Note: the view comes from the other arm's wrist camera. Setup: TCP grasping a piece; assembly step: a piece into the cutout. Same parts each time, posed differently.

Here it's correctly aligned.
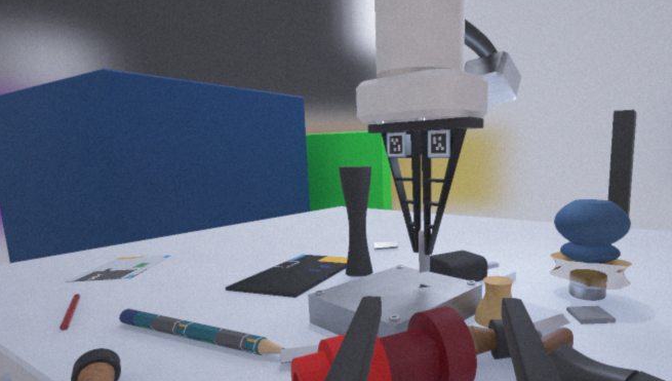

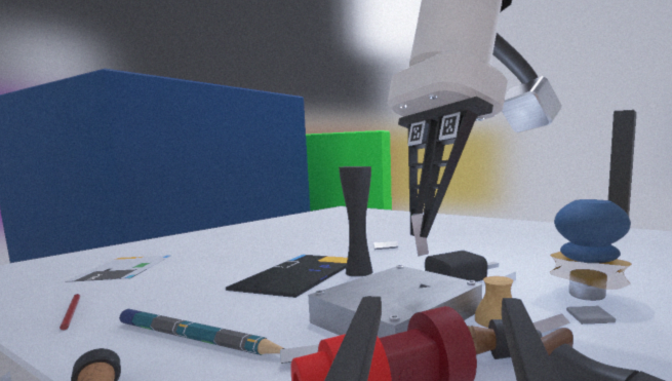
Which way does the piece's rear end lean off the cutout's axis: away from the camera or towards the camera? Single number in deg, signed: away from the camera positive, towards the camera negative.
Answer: -1
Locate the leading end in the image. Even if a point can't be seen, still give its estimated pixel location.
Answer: [422, 254]

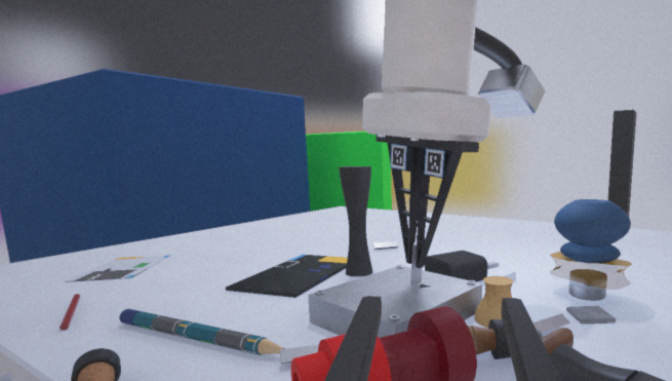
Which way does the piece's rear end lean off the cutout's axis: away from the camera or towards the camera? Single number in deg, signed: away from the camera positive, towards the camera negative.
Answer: -4
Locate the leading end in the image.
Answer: [414, 282]

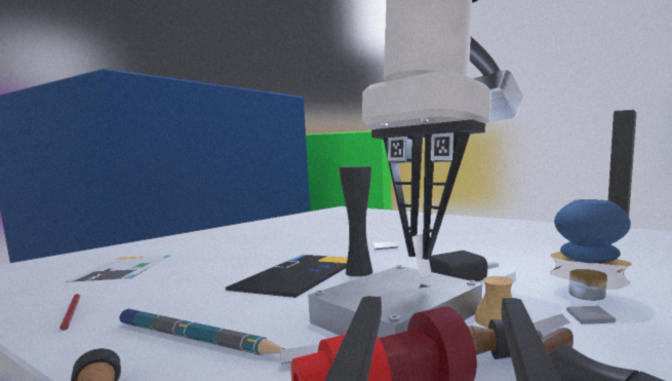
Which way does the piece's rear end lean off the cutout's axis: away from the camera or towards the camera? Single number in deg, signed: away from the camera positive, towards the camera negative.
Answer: 9
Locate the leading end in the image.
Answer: [425, 276]

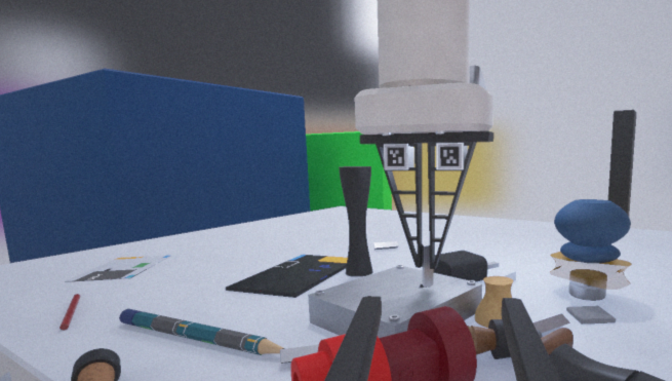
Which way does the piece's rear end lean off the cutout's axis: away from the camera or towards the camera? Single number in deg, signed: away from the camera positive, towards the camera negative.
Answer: 0
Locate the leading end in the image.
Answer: [426, 285]
